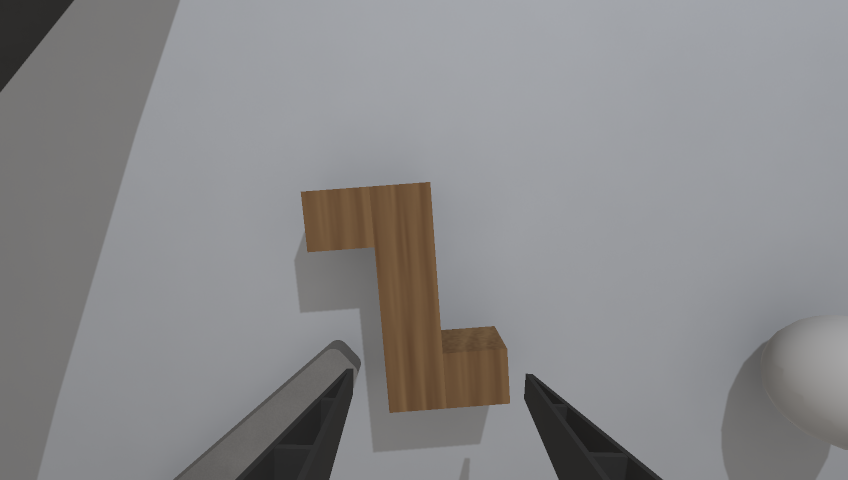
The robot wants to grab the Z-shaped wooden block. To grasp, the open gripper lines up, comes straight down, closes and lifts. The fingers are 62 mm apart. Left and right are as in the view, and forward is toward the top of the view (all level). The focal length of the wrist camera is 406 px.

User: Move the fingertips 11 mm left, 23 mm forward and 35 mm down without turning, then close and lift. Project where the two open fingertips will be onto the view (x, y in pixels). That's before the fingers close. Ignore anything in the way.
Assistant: [339, 293] and [480, 298]

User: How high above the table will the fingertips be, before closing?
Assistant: 18 mm

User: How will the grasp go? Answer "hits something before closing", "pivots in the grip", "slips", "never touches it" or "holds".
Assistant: holds

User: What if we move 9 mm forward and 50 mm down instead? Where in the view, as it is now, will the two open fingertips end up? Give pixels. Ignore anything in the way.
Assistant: [369, 315] and [498, 319]

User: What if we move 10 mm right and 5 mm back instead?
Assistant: [380, 393] and [550, 397]

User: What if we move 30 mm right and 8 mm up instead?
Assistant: [438, 391] and [618, 396]
